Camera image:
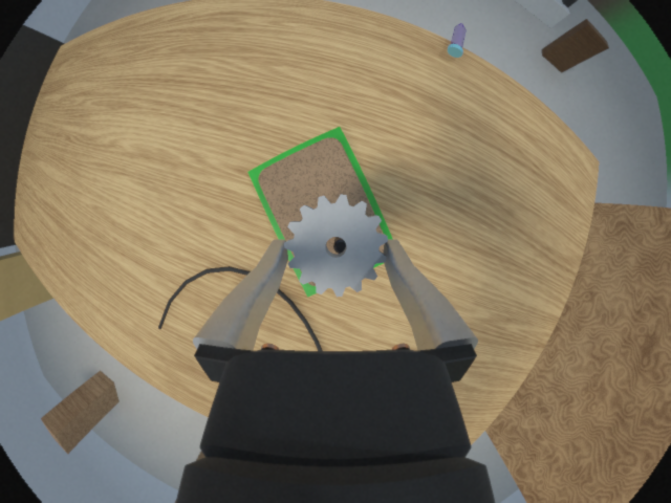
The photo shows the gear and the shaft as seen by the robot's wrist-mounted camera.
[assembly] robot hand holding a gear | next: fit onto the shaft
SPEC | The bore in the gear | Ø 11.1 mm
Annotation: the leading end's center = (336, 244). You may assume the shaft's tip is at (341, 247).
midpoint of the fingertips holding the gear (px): (335, 250)
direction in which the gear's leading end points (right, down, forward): [0.03, -0.18, 0.98]
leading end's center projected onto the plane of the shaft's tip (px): (336, 242)
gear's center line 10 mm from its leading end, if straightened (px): (336, 246)
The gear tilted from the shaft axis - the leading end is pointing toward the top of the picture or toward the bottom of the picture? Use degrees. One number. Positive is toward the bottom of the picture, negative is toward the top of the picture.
-1
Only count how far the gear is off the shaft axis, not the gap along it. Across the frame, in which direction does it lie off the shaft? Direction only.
left
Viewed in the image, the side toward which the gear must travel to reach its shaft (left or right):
Right
